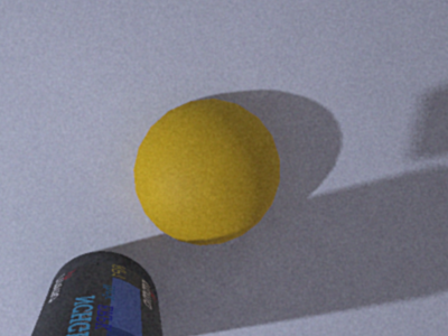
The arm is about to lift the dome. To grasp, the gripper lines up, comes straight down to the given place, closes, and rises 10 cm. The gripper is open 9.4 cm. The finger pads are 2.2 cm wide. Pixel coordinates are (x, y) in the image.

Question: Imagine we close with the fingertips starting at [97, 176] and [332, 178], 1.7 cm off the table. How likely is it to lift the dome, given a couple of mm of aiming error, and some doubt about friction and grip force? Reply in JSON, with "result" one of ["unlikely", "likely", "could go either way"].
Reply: {"result": "could go either way"}
